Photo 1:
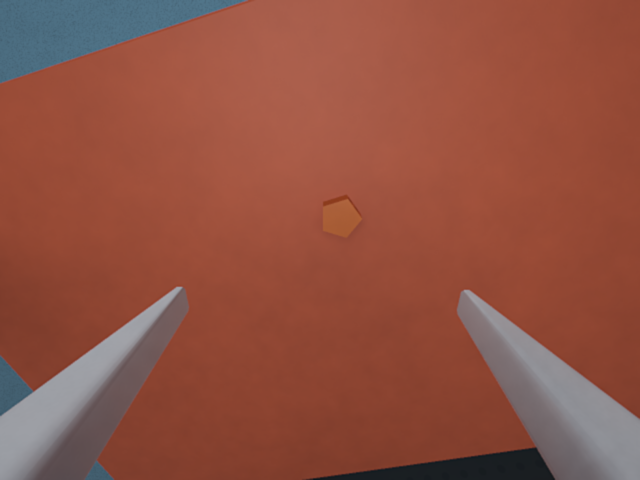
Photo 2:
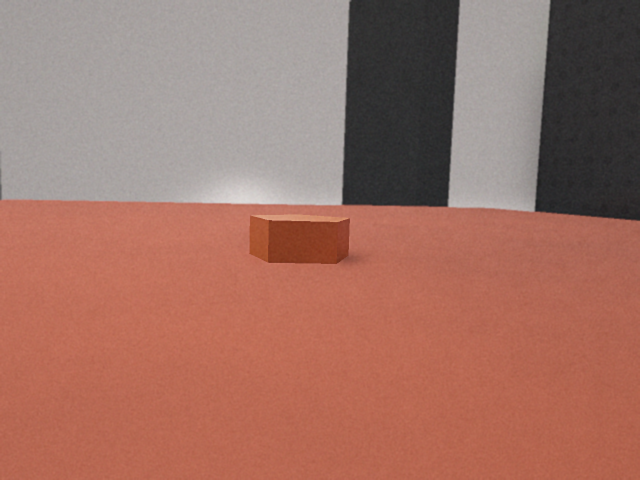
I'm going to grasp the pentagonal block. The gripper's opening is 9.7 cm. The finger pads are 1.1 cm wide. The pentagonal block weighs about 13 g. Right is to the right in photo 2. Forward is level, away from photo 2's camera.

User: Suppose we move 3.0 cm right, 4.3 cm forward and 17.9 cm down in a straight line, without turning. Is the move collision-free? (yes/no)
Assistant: yes
